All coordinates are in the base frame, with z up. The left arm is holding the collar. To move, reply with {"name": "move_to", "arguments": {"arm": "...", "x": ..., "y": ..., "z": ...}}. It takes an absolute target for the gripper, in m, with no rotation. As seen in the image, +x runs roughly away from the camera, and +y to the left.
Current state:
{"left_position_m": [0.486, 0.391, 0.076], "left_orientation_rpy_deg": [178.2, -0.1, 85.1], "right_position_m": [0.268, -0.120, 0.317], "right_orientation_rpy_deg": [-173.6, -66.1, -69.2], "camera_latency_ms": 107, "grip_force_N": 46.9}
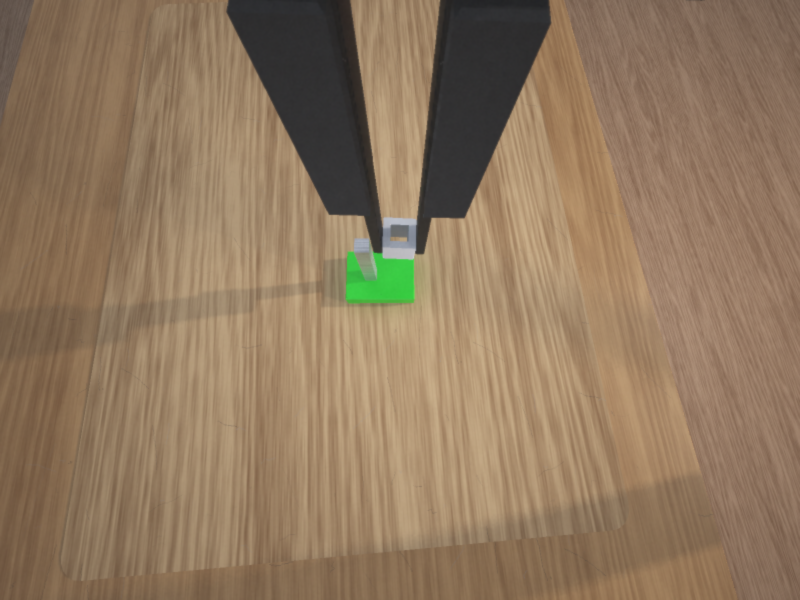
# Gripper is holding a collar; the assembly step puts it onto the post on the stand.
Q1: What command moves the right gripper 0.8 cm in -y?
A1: {"name": "move_to", "arguments": {"arm": "right", "x": 0.268, "y": -0.128, "z": 0.317}}

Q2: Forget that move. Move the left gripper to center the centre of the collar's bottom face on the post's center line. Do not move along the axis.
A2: {"name": "move_to", "arguments": {"arm": "left", "x": 0.488, "y": 0.413, "z": 0.076}}
